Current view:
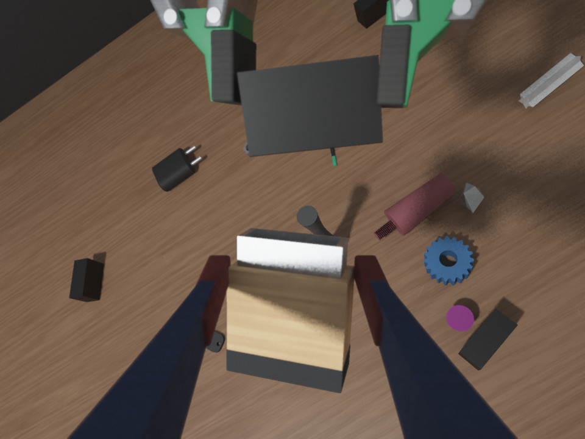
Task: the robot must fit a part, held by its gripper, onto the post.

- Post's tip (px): (293,236)
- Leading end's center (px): (315,146)
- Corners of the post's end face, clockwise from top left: (237,236), (251,227), (348,237), (342,247)
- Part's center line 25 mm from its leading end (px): (307,70)
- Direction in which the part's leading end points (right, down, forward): [0.11, 0.95, 0.29]
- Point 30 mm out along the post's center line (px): (295,154)
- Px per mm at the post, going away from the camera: 0.7
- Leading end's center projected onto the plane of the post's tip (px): (311,239)
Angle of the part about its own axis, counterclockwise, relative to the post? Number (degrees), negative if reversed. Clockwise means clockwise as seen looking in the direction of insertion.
+12.4
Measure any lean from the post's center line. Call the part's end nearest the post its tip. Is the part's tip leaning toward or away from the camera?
It's leaning away from the camera.
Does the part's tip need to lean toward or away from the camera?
It needs to lean toward the camera.
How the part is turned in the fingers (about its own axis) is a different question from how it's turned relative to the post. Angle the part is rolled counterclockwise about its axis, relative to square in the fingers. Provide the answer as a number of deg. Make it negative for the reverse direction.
+11.6
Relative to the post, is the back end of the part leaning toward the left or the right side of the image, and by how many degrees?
Toward the left side, 8.2 degrees
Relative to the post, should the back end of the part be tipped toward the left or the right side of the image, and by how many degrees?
Toward the right side, 8.2 degrees
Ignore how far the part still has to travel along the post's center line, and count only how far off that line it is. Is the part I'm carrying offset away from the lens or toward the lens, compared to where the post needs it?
It's offset toward the lens.
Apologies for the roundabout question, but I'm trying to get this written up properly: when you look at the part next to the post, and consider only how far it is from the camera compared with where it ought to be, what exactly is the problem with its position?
It's too close to the camera
